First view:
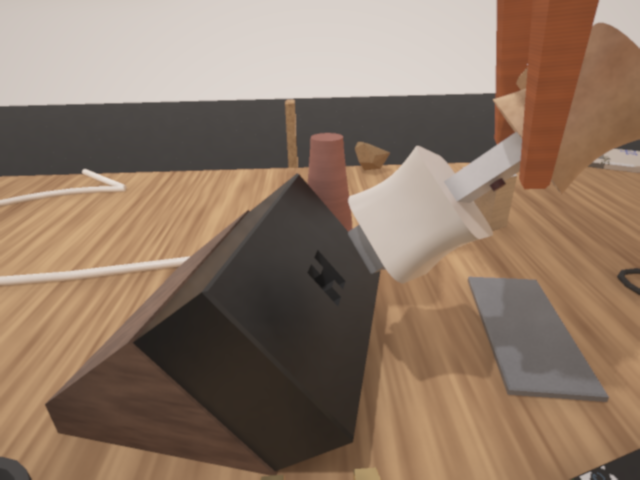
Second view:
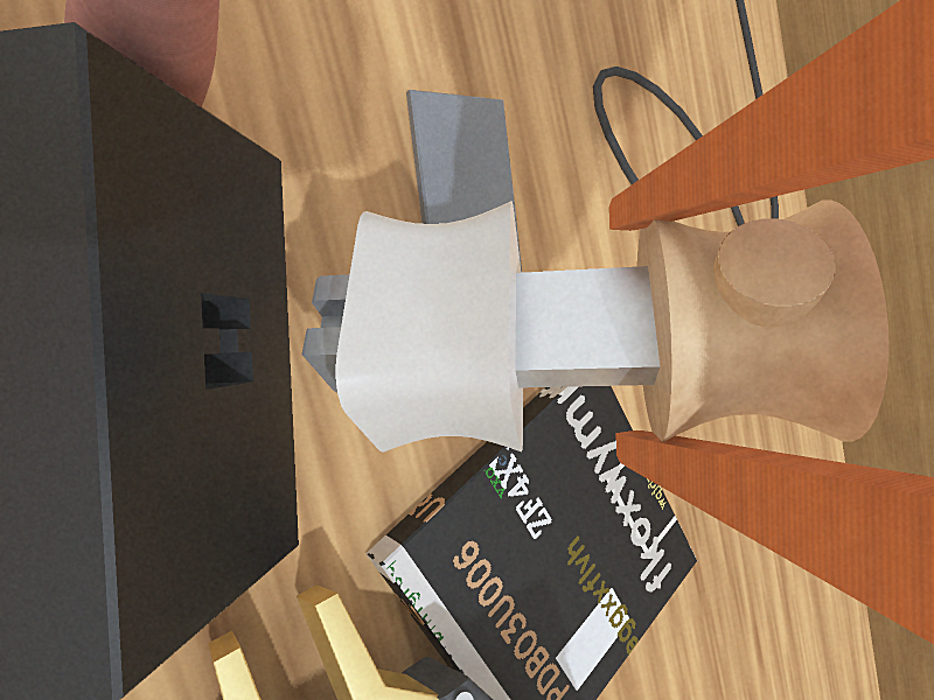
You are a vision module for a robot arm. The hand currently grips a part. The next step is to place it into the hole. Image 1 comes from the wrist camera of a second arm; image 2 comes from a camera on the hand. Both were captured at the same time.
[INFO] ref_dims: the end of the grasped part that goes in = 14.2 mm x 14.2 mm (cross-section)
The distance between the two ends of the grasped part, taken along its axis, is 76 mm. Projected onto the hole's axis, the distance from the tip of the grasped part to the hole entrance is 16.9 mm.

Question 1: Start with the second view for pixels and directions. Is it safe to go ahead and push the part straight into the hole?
No. Turn the part 29 degrees anticlockwise, as seen from its tail end. Then guide it straight in.

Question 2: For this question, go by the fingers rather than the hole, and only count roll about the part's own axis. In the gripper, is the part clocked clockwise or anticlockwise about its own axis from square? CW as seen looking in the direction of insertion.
Clockwise
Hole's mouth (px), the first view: [327, 277]
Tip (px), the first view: [368, 251]
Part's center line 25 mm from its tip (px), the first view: [437, 206]
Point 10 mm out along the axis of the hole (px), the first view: [351, 262]
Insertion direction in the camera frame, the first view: [-0.74, 0.51, 0.45]
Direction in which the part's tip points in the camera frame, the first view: [-0.72, 0.52, 0.45]
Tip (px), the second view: [325, 336]
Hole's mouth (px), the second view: [229, 340]
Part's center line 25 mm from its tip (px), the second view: [475, 331]
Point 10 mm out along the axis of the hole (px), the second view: [285, 338]
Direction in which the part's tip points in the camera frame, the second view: [-0.99, 0.03, 0.16]
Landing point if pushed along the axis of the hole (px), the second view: [229, 340]
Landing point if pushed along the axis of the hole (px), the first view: [327, 277]
